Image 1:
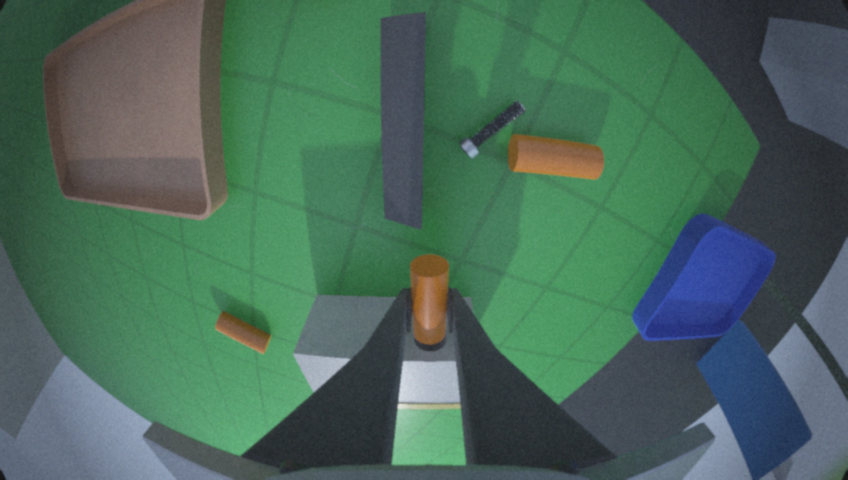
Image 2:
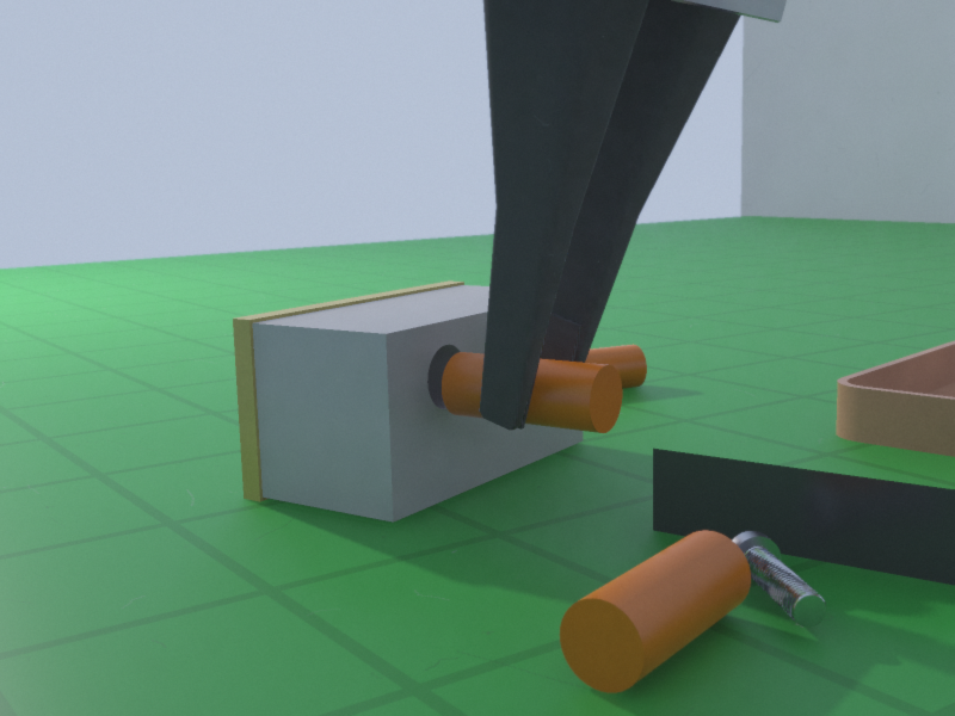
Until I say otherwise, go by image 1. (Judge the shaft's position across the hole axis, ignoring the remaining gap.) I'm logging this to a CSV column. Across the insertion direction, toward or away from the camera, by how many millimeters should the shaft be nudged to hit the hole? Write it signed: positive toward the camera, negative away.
1.3
